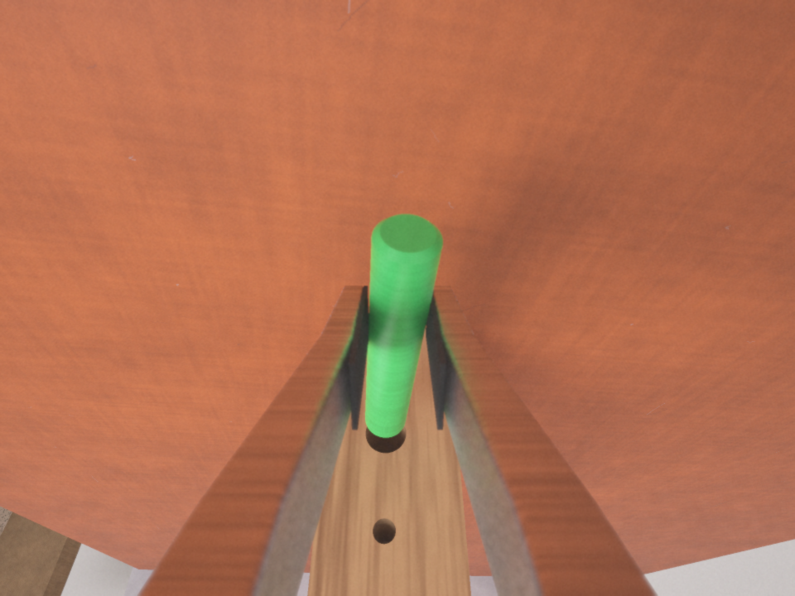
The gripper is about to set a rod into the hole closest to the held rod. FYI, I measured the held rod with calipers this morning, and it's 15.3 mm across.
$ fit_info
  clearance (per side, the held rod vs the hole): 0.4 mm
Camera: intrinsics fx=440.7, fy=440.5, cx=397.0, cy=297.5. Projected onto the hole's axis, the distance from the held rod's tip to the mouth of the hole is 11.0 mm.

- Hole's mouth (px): (385, 432)
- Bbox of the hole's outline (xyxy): [365, 413, 406, 453]
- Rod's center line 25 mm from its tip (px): (389, 388)
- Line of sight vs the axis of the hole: 21.7 deg
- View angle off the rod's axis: 23.6 deg
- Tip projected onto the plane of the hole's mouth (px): (385, 430)

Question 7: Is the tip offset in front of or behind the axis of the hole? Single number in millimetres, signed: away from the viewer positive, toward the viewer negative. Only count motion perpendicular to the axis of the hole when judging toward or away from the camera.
+0.8

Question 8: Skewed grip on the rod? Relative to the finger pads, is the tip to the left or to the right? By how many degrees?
4.1 deg left

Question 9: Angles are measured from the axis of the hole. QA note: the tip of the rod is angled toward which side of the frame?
Left
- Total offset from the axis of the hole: 0.8 mm
